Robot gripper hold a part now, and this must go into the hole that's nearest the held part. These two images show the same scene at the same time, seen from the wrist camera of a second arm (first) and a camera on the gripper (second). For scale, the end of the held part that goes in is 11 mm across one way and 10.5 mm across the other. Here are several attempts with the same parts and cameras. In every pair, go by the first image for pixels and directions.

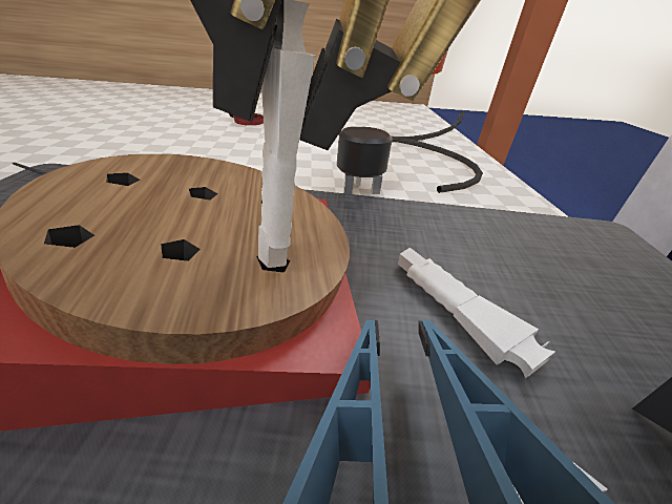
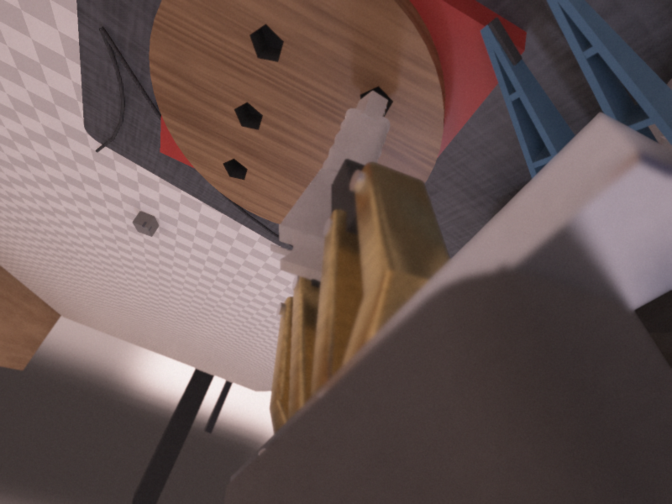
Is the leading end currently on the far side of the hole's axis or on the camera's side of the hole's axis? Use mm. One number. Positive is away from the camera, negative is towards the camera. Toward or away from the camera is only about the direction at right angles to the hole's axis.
+0.4
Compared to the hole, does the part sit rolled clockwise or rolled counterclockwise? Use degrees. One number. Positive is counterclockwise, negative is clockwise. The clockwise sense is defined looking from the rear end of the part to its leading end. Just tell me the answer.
+14.1
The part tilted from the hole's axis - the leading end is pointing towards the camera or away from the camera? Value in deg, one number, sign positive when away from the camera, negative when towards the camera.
+0.4
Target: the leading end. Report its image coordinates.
(273, 259)
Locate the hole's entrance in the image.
(273, 262)
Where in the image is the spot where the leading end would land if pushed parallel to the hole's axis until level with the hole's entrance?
(273, 261)

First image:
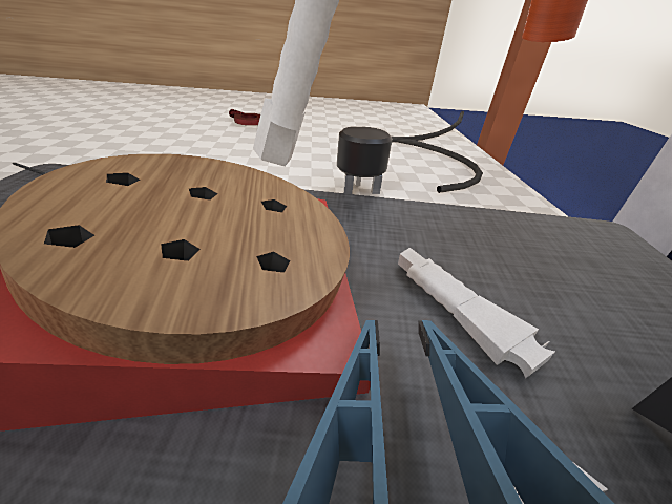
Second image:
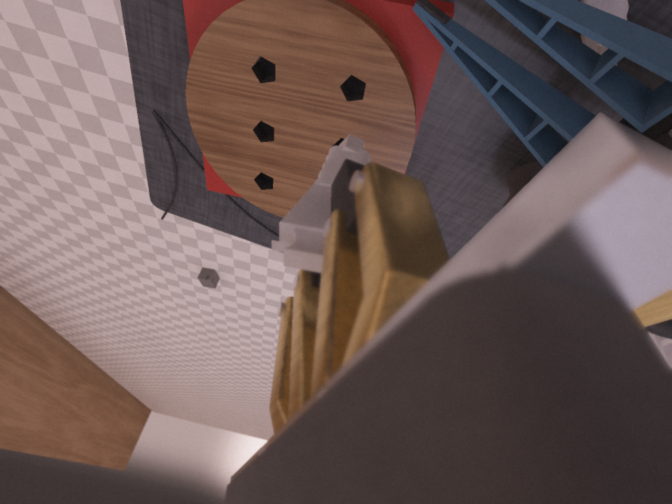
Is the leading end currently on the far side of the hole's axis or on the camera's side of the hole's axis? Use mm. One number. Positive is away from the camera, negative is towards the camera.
-7.6
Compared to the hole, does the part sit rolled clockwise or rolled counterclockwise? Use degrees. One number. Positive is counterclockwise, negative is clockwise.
+3.3
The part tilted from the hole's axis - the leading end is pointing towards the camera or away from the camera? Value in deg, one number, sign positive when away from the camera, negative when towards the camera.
-0.8
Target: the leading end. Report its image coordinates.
(272, 157)
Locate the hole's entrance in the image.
(273, 262)
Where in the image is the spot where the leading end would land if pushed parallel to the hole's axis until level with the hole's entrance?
(252, 271)

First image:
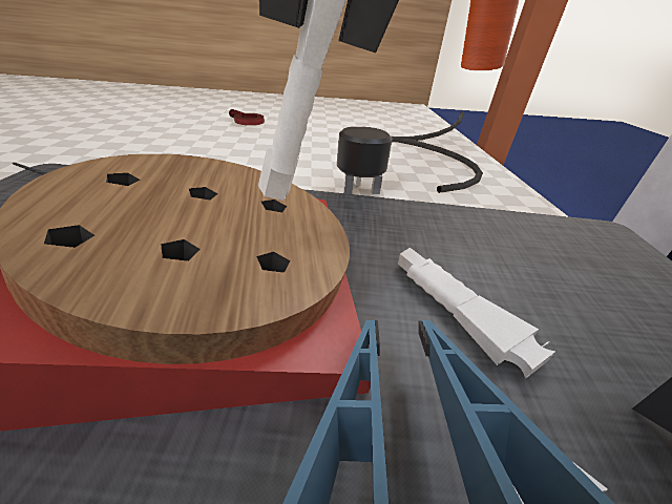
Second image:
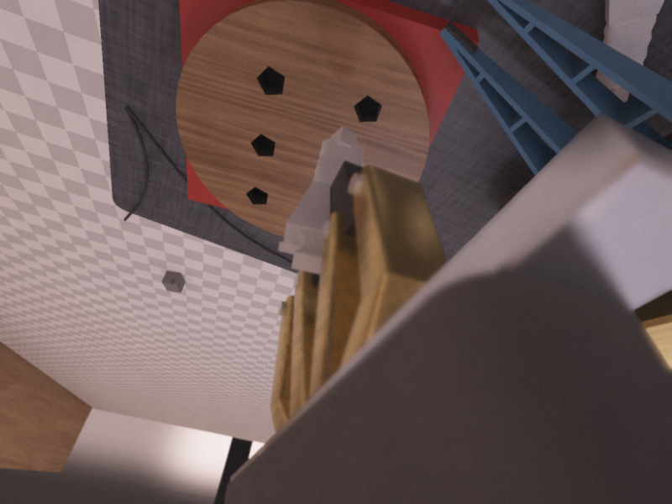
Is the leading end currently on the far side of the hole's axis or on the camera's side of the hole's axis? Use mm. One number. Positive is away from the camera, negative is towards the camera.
+7.4
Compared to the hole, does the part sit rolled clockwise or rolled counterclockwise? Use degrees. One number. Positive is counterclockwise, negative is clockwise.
+2.3
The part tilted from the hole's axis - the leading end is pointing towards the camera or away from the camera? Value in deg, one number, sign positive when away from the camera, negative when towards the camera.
-0.4
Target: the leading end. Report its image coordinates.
(273, 192)
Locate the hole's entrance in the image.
(273, 262)
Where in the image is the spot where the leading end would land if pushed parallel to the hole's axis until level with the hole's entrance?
(263, 248)
